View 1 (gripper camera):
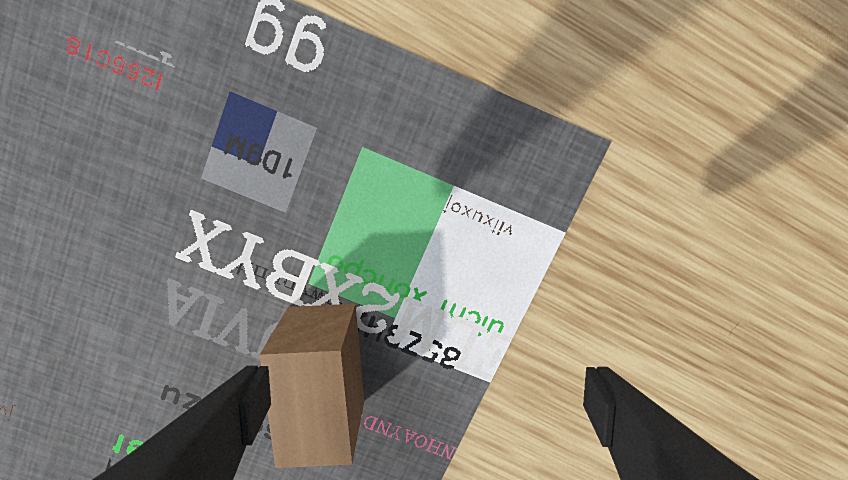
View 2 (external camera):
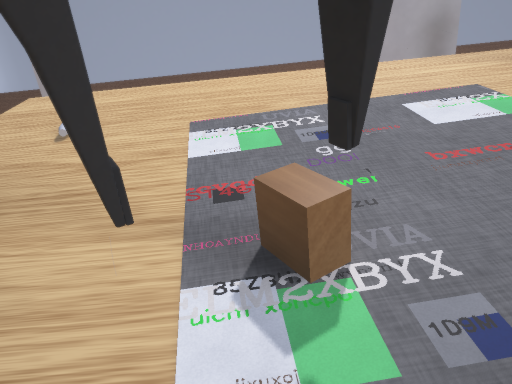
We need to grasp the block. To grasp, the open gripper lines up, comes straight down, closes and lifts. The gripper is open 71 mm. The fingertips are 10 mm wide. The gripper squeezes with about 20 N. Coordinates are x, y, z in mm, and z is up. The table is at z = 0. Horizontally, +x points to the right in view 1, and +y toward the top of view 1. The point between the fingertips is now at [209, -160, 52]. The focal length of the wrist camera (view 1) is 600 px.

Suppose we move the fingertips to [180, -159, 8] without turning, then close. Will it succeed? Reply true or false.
true

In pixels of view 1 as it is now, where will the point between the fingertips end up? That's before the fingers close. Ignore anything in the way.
[331, 306]

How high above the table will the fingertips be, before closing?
8 mm
